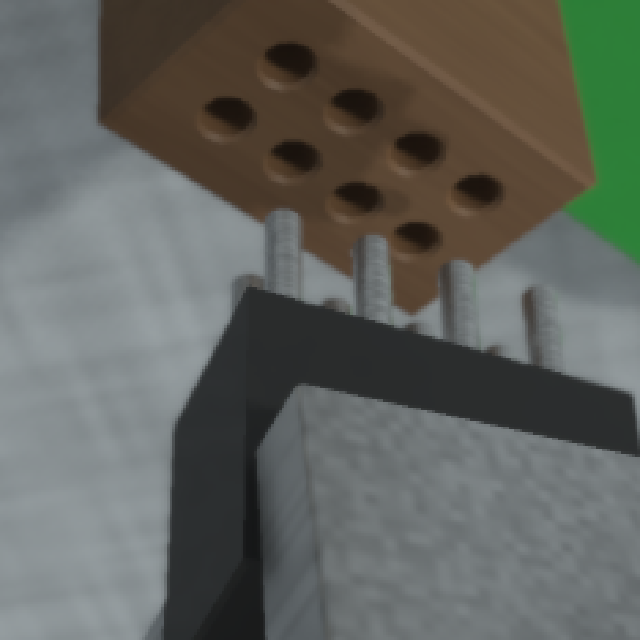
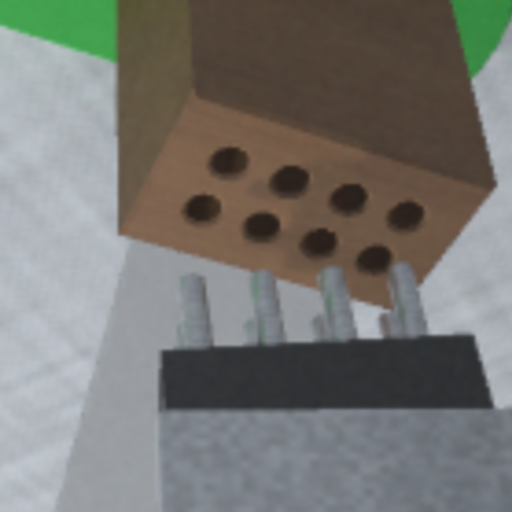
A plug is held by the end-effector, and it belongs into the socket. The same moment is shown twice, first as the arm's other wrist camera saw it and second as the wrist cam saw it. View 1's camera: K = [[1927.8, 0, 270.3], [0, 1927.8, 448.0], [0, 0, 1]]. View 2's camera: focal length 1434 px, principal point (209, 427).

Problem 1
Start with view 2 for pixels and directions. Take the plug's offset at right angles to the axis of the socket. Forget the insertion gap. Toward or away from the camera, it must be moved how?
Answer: Away from the camera

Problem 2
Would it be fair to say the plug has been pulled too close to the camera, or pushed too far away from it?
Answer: pulled

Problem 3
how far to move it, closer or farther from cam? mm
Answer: farther, 0.6 mm

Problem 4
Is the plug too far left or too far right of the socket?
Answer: left

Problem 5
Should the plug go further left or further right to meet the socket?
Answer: right

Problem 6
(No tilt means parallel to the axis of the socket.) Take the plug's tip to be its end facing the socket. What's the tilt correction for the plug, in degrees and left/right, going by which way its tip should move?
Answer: 3° right

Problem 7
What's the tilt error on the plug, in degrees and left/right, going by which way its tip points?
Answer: 3° left

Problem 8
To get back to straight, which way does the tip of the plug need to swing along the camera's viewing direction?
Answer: Away from the camera

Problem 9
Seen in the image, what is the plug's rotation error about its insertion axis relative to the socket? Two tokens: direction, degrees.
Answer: anticlockwise 21

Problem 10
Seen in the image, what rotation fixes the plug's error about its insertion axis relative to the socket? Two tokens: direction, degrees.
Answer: clockwise 21

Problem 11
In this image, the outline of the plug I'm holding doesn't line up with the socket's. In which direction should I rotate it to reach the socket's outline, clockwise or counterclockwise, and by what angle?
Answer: Clockwise, 21°.
